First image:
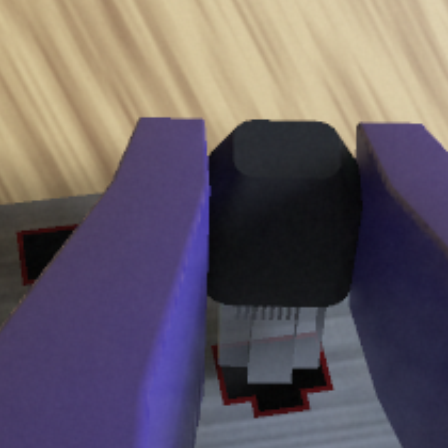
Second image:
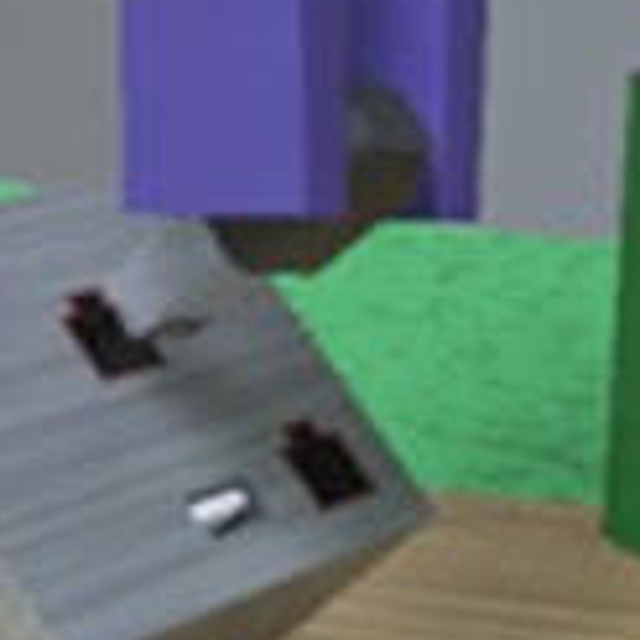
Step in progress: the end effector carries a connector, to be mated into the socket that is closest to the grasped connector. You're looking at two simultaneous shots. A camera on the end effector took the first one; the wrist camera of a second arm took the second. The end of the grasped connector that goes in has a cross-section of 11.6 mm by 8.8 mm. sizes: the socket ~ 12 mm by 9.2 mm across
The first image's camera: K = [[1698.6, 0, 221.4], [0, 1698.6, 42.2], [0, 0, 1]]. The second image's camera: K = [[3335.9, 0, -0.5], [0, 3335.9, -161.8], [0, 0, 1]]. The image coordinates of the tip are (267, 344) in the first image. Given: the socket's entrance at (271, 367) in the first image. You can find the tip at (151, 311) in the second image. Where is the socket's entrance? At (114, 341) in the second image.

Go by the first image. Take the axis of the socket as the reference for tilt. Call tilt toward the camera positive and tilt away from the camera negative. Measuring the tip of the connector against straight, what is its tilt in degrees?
+3°
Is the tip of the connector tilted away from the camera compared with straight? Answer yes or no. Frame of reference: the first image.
no
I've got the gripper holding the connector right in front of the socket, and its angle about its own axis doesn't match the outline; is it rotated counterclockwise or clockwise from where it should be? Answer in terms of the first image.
It's rotated 10° clockwise from where it should be.
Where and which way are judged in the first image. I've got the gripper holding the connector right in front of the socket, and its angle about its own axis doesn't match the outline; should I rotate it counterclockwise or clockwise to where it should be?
Rotate it 10° counterclockwise.
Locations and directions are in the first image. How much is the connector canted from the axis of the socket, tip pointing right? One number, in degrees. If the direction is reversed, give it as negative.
0
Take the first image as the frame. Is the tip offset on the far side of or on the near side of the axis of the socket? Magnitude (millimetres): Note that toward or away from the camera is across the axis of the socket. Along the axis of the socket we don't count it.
0.2 mm to the near side
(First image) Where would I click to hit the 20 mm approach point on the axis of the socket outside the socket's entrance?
(282, 271)
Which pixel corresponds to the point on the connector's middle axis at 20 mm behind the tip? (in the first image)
(278, 237)
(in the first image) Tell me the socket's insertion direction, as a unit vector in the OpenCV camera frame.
[-0.04, 0.68, 0.73]
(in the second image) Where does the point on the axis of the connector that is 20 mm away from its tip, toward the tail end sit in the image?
(287, 200)
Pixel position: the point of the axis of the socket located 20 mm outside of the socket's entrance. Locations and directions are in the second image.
(244, 224)
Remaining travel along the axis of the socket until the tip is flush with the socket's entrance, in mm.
5.1 mm
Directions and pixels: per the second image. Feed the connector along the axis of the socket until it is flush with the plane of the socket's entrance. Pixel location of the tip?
(118, 340)
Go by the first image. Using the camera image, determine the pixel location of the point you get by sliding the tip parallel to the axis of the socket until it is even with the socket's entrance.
(265, 368)
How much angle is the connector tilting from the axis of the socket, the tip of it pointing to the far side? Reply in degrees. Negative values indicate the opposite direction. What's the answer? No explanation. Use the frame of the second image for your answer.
1
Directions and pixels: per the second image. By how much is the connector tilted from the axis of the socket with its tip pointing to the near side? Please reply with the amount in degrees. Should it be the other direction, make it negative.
-1
